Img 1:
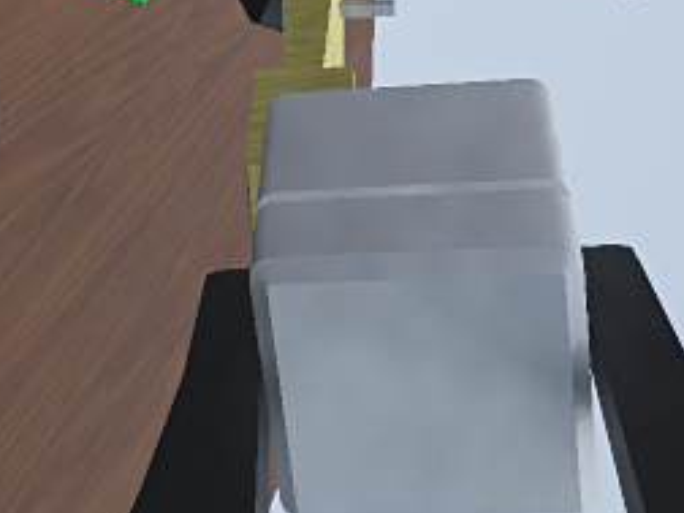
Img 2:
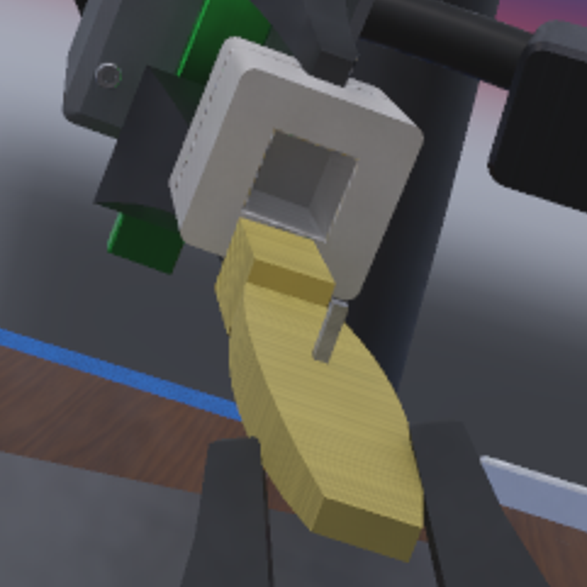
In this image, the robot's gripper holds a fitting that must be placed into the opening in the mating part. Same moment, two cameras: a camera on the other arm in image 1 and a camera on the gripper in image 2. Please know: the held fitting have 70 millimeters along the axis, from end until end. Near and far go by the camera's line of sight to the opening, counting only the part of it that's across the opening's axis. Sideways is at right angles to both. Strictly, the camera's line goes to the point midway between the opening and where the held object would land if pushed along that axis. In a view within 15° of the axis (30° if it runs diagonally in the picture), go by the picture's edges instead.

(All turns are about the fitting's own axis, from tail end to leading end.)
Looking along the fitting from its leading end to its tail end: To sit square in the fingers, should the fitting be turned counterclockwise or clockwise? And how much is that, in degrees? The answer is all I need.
clockwise, 26.2 deg
